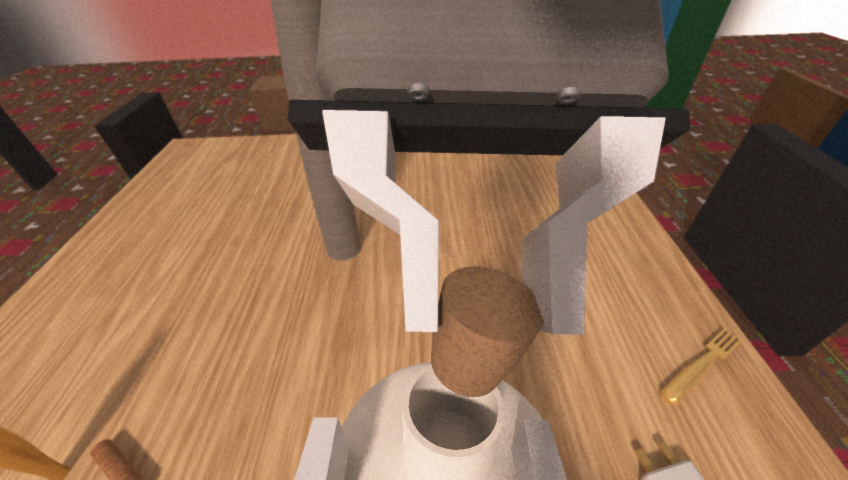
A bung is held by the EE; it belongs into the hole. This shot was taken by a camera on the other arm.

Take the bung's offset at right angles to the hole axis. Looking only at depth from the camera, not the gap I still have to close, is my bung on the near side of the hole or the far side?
It's on the far side.

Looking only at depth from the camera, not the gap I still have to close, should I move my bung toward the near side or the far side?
Toward the near side.

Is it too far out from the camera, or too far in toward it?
Too far out from the camera, 6.5 mm.

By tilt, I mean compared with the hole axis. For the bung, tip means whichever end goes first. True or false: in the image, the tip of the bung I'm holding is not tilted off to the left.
False

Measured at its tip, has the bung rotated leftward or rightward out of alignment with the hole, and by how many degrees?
Leftward, 10°

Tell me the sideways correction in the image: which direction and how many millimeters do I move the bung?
Left, 1.9 mm

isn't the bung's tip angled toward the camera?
yes

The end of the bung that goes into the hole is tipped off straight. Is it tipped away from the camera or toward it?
toward
